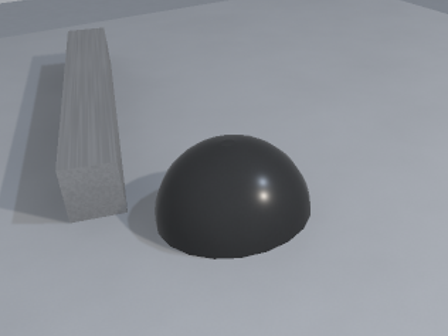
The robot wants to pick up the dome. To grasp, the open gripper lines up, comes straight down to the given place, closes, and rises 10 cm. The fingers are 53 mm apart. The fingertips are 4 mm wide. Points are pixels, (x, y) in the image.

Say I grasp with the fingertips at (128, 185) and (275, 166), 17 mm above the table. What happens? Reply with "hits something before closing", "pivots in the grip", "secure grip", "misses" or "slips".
hits something before closing
